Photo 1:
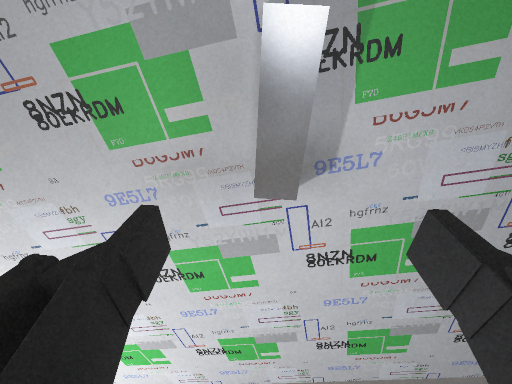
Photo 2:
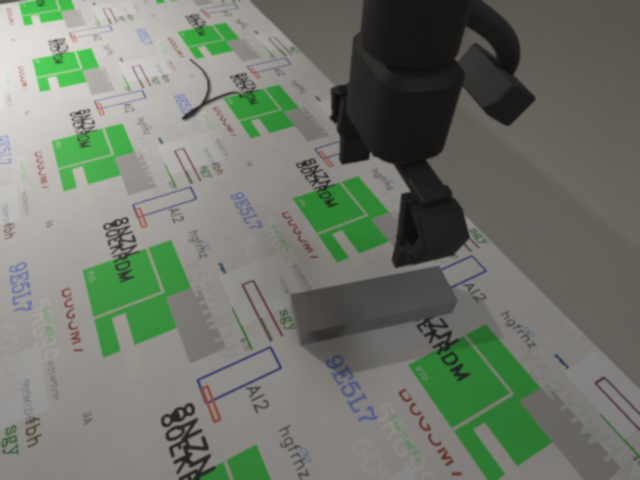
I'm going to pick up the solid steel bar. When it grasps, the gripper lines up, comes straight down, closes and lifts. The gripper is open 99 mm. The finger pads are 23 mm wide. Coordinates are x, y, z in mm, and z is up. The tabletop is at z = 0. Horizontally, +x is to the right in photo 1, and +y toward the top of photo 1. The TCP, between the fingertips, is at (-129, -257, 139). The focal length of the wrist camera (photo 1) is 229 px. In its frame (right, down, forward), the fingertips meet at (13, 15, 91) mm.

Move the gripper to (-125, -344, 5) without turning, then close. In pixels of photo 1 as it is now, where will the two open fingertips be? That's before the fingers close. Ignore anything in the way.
(230, 206) and (320, 207)

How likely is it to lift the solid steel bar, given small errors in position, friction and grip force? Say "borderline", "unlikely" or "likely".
unlikely

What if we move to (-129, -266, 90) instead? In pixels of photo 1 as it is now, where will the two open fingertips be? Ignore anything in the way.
(198, 185) and (364, 187)

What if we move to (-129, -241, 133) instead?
(162, 186) and (422, 189)

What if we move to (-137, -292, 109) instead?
(182, 238) and (349, 242)
